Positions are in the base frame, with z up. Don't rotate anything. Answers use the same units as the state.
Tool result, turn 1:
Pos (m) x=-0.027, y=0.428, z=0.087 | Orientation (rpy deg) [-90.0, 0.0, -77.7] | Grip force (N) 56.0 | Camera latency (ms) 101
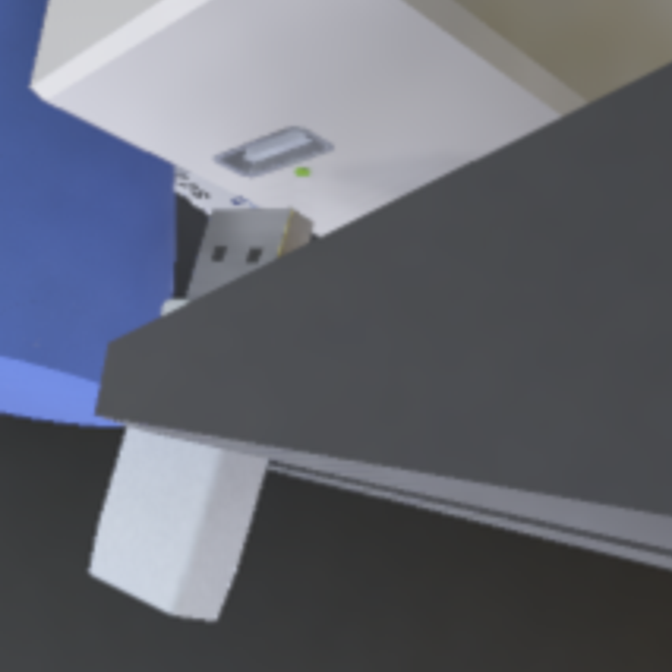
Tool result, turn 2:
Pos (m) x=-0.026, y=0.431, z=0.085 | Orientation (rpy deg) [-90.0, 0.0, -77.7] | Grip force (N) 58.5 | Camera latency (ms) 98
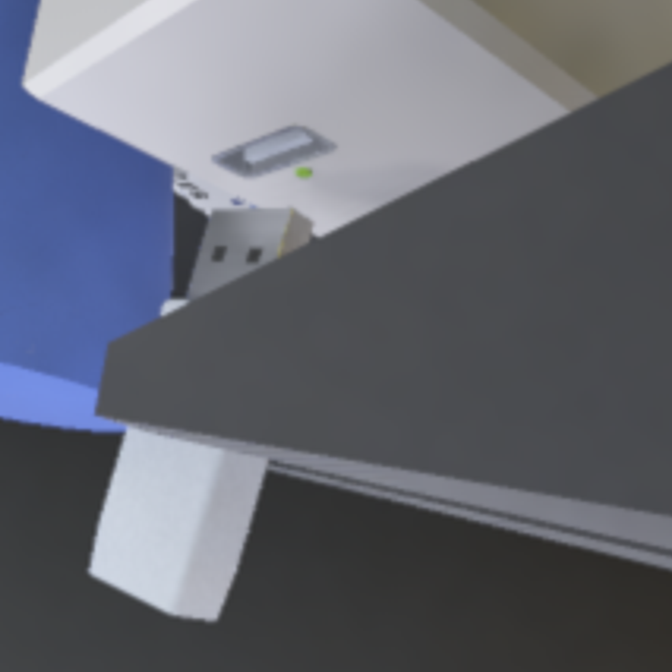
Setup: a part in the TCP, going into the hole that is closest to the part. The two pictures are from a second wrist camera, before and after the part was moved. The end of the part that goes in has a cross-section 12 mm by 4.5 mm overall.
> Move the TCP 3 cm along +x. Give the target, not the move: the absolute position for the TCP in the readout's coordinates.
x=0.004, y=0.431, z=0.085
